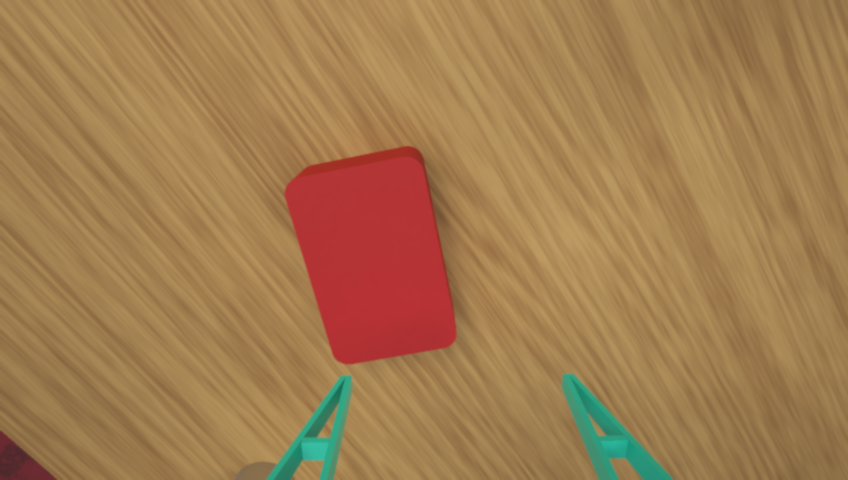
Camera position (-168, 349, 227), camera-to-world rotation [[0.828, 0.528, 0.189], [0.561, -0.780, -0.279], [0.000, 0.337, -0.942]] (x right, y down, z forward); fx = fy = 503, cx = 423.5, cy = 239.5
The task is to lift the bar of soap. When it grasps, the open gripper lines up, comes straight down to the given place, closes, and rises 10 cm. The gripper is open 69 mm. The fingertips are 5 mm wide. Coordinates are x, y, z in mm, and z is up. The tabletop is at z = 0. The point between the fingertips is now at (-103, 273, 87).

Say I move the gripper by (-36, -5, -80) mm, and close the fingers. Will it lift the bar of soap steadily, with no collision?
Yes.
